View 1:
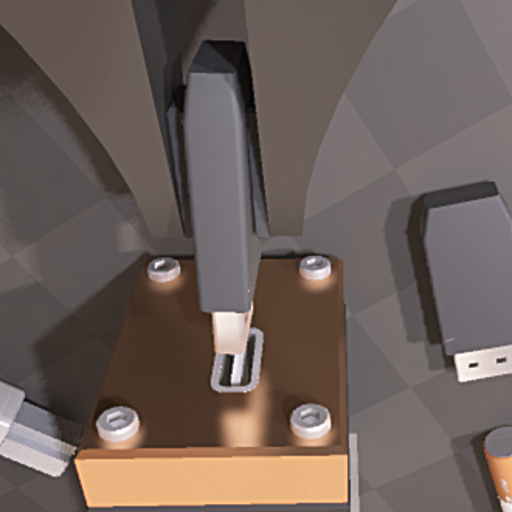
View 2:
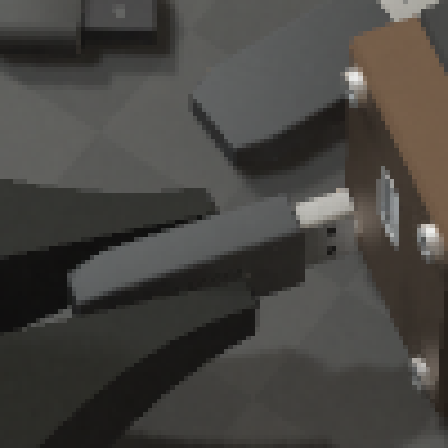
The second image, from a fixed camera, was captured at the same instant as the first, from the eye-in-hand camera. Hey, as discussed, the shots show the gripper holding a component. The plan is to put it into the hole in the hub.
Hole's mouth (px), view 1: (237, 358)
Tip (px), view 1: (234, 329)
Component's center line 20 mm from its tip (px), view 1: (228, 221)
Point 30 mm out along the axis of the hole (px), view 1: (220, 200)
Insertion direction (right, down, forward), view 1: [0.00, 0.80, 0.60]
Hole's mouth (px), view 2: (389, 206)
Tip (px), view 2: (351, 220)
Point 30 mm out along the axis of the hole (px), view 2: (207, 269)
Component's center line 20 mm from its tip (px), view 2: (228, 259)
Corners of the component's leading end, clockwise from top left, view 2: (346, 185), (357, 211), (356, 254), (346, 228)
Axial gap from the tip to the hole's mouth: 6.2 mm
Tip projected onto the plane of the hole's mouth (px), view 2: (389, 207)
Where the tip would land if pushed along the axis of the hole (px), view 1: (237, 358)

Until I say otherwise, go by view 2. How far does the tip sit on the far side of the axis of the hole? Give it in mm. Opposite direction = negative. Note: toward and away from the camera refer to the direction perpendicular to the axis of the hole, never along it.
0.0

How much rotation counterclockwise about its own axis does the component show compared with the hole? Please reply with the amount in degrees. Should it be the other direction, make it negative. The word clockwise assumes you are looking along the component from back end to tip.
-1

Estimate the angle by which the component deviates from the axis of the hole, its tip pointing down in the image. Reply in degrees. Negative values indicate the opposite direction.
1
